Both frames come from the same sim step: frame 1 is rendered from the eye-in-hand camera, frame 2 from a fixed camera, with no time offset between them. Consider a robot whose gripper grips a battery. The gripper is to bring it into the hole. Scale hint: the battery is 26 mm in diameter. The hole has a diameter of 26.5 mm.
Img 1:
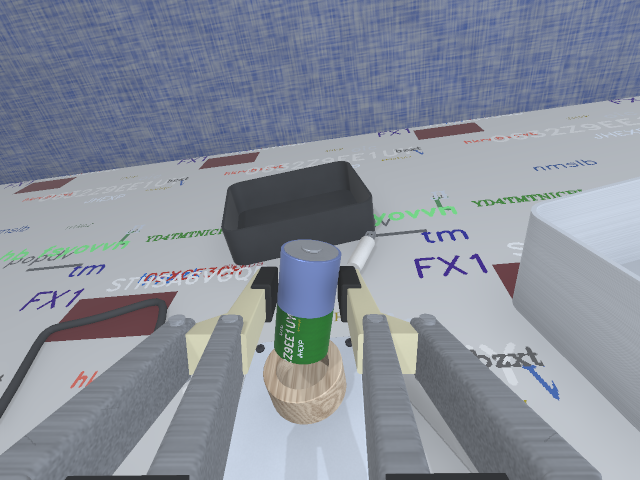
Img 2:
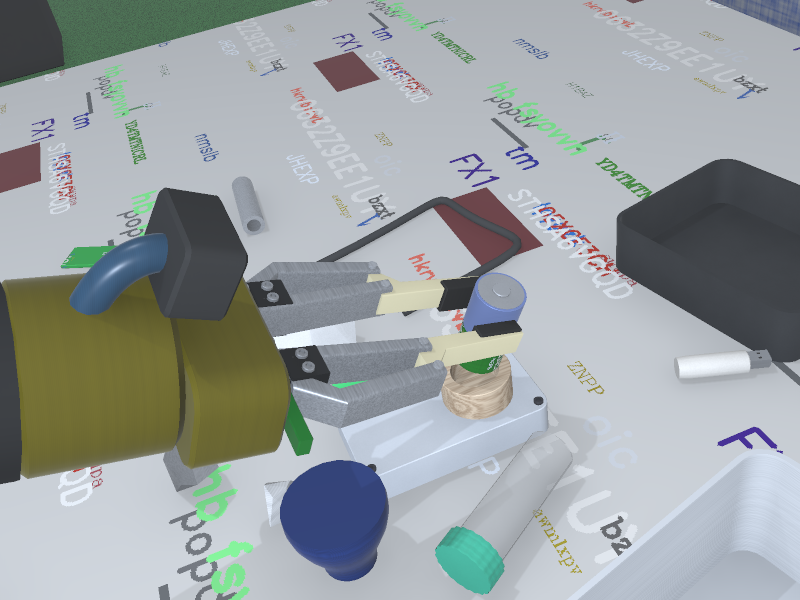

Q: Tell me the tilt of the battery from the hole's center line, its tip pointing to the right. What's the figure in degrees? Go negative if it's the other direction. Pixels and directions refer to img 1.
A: -18

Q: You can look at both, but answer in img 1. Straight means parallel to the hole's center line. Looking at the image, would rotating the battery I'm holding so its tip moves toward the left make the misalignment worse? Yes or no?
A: Yes

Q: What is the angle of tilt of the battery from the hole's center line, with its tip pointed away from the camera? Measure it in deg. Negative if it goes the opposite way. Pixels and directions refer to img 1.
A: -9

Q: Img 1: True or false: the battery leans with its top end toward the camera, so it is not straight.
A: False
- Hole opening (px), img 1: (302, 364)
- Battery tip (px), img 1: (301, 346)
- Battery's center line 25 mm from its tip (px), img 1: (306, 300)
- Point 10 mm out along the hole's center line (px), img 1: (298, 351)
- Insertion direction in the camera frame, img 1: [0.16, 0.83, 0.54]
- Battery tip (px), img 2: (476, 354)
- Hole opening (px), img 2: (474, 369)
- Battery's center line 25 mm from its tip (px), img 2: (488, 324)
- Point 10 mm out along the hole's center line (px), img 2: (472, 356)
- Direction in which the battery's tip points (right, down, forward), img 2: [-0.17, 0.68, 0.72]
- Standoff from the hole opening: 11 mm
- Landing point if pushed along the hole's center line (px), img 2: (478, 369)
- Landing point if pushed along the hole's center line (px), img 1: (305, 361)

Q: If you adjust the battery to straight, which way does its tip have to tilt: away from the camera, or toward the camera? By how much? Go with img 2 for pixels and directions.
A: Toward the camera, 9 degrees

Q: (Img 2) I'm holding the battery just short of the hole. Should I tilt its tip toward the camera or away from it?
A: Toward the camera.
